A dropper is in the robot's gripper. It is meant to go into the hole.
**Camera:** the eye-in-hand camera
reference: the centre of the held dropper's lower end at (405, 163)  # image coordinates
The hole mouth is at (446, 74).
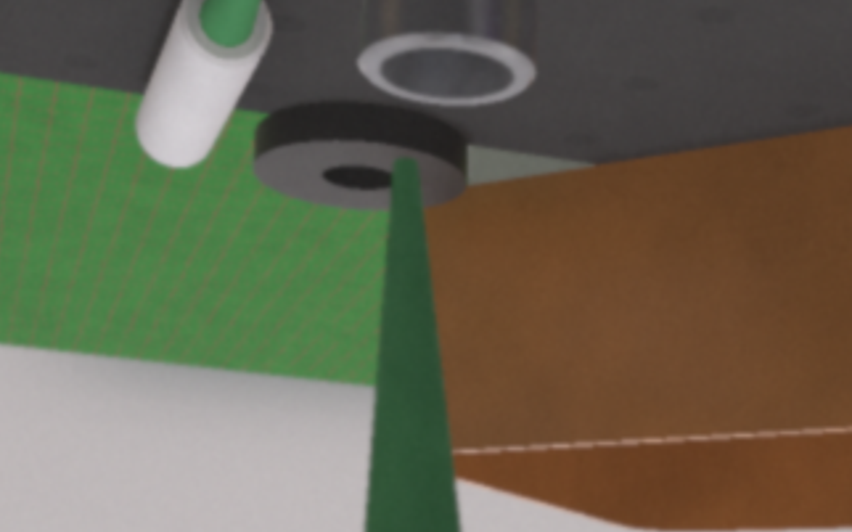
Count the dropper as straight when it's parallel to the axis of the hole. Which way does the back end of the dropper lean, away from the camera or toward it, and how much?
Toward the camera, 10 degrees.
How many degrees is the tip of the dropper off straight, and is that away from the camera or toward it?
10°, away from the camera
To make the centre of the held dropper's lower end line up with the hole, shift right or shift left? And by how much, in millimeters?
Right, 2.8 mm
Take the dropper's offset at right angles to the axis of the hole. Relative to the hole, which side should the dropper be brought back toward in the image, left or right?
Right
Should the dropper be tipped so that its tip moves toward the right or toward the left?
Its tip should move toward the right.
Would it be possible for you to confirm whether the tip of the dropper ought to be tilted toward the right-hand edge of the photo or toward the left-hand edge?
It ought to be tilted toward the right-hand edge.
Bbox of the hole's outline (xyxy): [379, 47, 514, 99]
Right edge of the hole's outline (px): (514, 79)
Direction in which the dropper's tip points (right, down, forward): [-0.03, -0.98, 0.21]
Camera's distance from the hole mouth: 14.8 cm
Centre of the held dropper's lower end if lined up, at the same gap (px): (441, 167)
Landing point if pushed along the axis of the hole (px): (410, 70)
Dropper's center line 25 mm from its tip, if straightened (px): (387, 486)
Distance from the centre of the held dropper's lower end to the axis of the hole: 2.8 mm
